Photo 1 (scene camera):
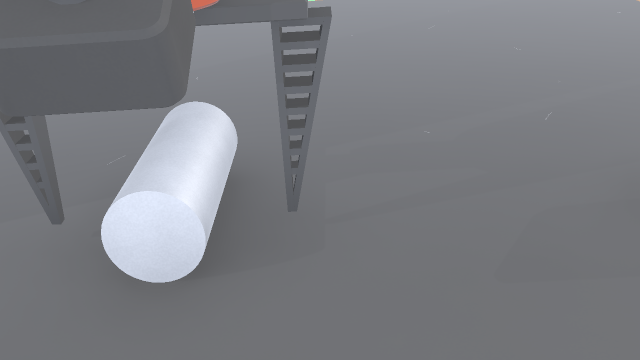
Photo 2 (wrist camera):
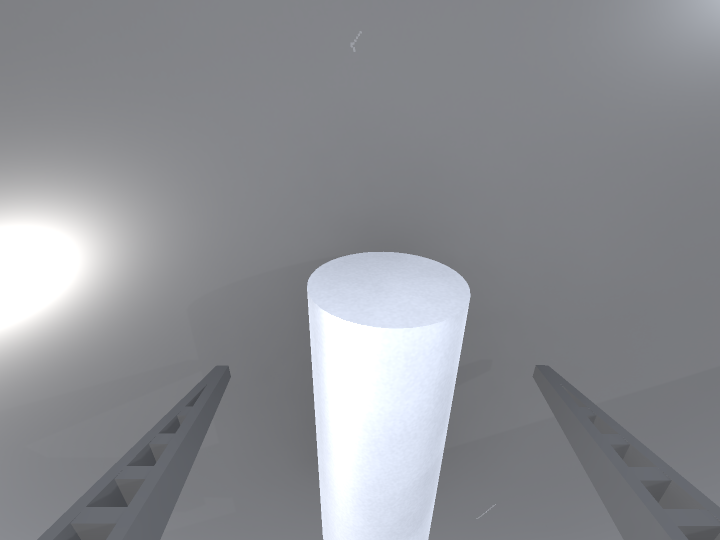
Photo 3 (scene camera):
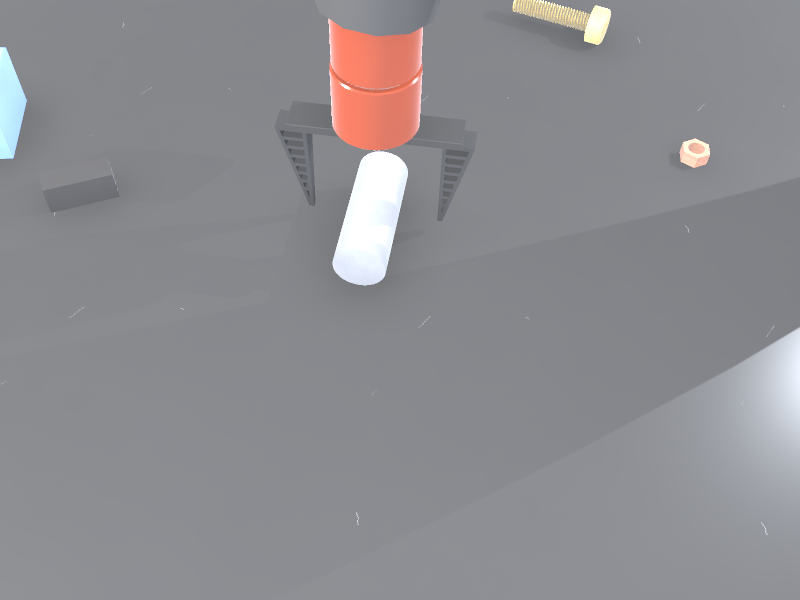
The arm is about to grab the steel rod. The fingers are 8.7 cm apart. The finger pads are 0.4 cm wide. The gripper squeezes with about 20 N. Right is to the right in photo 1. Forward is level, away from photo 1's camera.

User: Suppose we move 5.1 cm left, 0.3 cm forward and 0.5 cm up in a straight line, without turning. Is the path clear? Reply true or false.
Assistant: false
